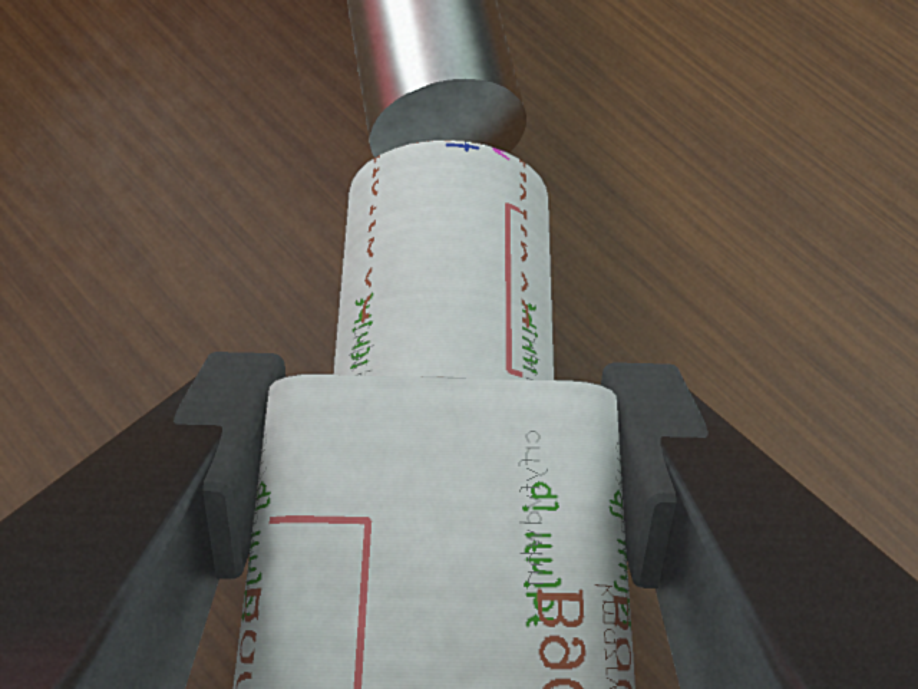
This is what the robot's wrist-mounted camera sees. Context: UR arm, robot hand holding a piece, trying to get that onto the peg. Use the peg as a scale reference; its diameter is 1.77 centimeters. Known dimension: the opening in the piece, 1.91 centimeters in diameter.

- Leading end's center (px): (448, 201)
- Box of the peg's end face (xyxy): [370, 78, 526, 181]
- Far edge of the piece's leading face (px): (459, 250)
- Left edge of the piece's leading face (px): (352, 205)
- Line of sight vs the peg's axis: 53.2°
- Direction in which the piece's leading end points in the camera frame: [0.02, -0.92, 0.39]
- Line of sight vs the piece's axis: 56.5°
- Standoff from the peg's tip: 6.8 mm
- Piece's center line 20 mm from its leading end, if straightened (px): (482, 367)
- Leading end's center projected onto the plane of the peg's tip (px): (438, 151)
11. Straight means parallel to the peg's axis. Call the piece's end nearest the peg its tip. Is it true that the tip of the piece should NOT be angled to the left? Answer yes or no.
no
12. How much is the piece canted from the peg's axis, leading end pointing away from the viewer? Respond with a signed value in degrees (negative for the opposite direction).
2.1
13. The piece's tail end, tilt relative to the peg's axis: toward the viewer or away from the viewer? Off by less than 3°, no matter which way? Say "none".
none
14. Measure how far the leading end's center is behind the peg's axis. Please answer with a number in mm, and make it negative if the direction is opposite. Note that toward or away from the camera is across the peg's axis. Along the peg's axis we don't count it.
2.6
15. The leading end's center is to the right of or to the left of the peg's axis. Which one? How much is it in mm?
Left, 1.5 mm
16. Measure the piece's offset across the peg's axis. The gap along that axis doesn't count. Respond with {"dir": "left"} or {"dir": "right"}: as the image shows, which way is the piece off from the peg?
{"dir": "left"}
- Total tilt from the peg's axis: 11.1°
